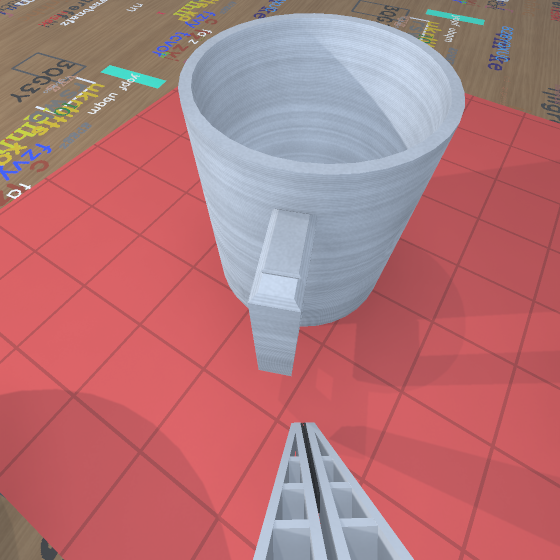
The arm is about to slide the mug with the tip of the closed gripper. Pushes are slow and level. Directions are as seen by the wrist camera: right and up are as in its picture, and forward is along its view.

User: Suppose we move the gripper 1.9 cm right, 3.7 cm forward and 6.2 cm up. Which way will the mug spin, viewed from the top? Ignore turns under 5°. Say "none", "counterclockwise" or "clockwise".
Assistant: counterclockwise
